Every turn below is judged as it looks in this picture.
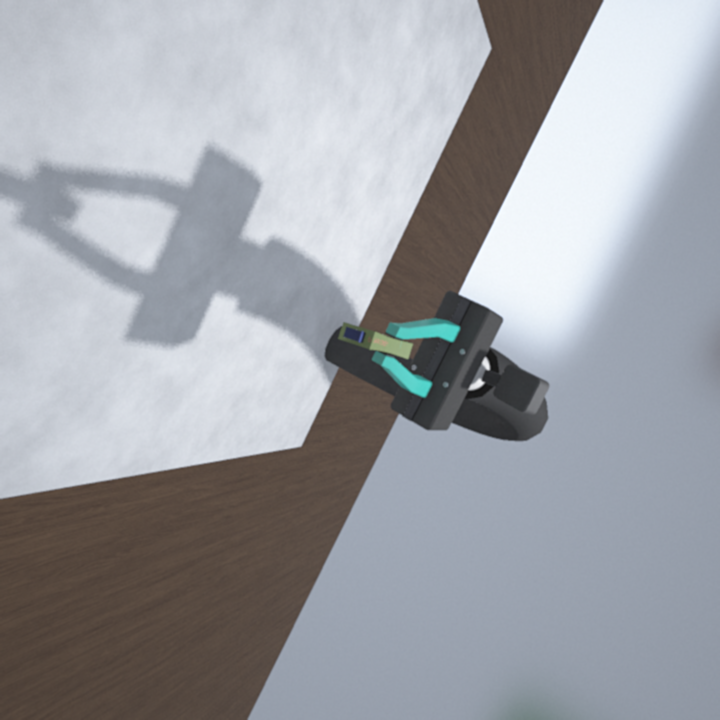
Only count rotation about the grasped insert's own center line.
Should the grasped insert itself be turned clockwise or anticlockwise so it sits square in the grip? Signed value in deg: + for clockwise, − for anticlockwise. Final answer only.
9
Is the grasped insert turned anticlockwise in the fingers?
Yes
